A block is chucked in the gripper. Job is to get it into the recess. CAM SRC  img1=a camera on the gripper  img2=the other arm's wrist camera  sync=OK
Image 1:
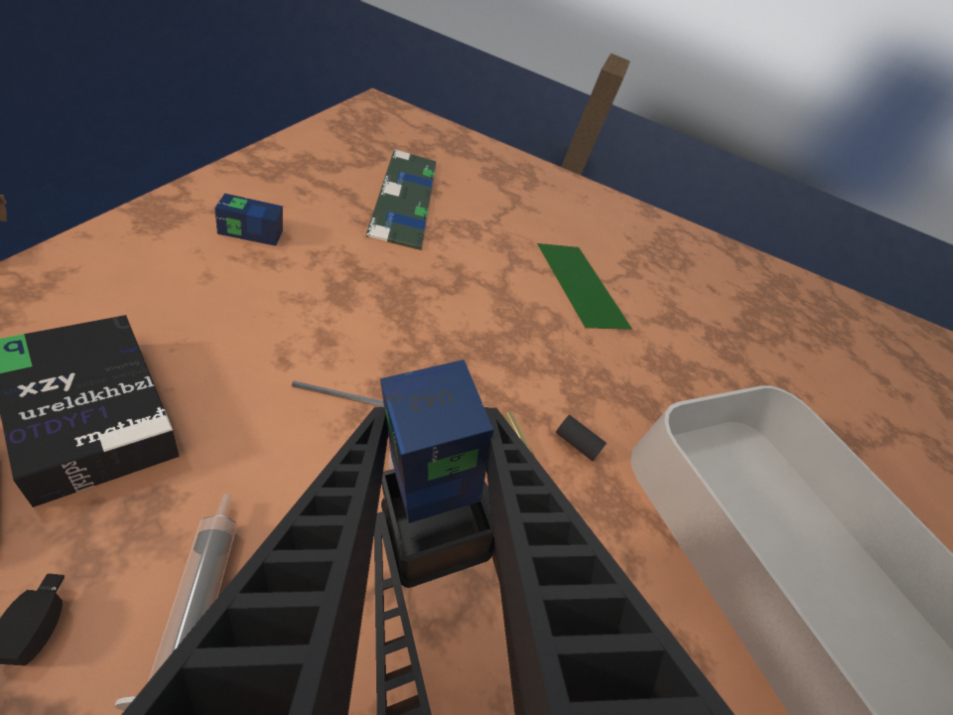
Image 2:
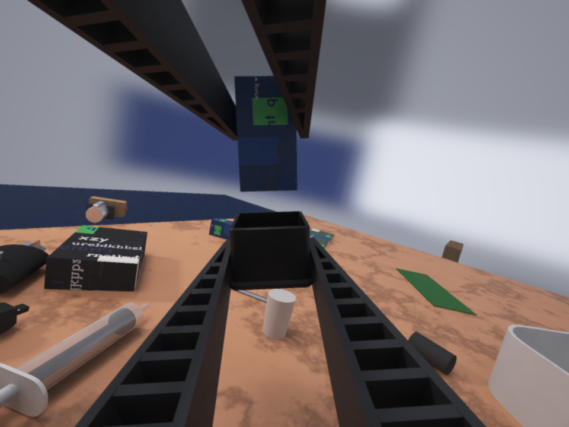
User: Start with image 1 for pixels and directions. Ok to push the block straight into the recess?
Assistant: Yes. It's lined up and straight, so push it straight in.
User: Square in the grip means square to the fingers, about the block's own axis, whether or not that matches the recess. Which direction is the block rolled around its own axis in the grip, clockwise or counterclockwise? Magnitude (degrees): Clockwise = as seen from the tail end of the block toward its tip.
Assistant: counterclockwise, 17 deg
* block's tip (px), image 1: (434, 478)
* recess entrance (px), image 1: (436, 501)
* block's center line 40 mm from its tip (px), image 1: (435, 405)
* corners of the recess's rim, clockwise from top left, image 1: (384, 475), (463, 453), (490, 528), (404, 556)
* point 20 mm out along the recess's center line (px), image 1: (436, 473)
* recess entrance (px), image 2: (269, 218)
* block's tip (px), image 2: (268, 187)
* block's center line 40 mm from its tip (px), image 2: (265, 85)
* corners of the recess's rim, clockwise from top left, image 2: (240, 213), (298, 211), (306, 225), (233, 228)
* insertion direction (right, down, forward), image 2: [0.02, 0.98, 0.20]
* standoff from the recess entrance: 13 mm
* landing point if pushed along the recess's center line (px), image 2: (269, 218)
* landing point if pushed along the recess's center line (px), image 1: (434, 496)
